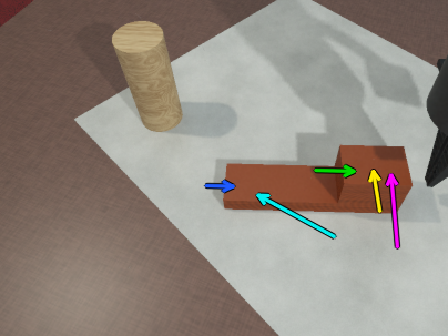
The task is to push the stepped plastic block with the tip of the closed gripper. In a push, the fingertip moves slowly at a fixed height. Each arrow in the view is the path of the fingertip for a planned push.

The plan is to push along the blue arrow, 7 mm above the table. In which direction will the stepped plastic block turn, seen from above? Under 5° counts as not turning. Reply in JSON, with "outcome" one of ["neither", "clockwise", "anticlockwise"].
{"outcome": "neither"}
